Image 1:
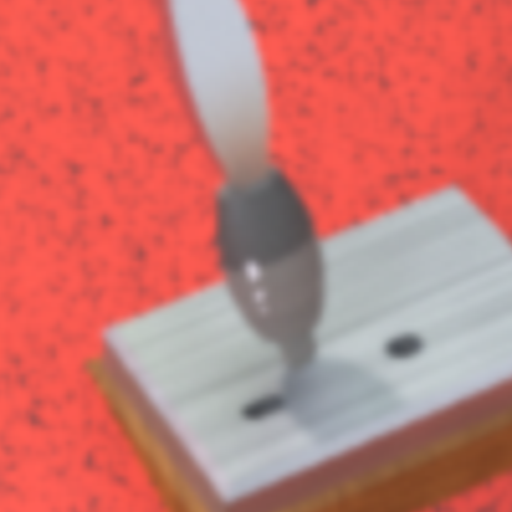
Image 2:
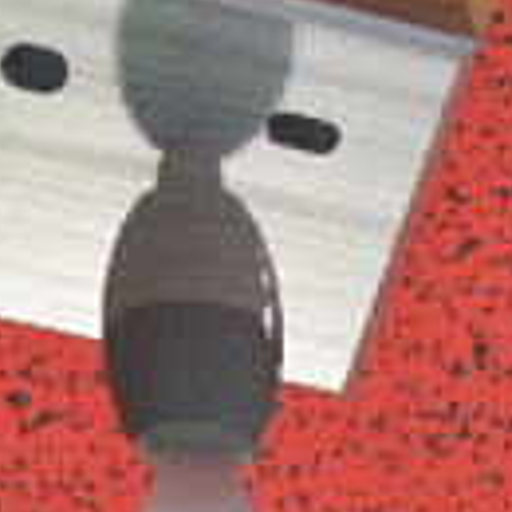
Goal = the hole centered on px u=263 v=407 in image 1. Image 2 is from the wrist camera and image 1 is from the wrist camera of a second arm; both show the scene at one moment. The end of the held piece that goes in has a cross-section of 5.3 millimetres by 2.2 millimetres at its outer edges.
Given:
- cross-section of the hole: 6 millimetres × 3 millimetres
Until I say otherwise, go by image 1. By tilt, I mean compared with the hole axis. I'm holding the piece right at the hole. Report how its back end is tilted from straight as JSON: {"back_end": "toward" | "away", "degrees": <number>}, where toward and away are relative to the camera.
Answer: {"back_end": "away", "degrees": 16}

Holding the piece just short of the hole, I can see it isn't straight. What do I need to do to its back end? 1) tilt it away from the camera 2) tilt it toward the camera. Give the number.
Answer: 2

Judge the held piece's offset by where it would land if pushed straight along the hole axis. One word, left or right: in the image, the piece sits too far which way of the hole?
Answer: right

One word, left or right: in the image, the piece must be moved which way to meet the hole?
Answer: left

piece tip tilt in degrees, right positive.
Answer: 17

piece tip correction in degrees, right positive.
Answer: -17

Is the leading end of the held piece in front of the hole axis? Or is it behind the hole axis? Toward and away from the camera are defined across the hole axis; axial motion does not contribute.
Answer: behind
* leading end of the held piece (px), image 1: [302, 363]
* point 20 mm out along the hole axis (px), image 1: [269, 303]
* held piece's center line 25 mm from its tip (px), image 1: [254, 202]
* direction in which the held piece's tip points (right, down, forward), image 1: [0.34, 0.81, 0.48]
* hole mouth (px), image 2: [302, 133]
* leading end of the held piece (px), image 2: [189, 152]
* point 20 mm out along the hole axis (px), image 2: [320, 251]
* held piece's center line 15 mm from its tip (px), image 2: [191, 303]
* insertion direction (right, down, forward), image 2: [0.00, -0.54, 0.84]
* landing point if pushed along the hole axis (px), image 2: [189, 150]
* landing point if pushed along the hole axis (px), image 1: [302, 366]

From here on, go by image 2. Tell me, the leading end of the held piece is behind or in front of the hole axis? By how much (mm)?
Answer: 0.5 mm behind

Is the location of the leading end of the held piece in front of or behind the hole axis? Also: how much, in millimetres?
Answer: 0.5 mm behind
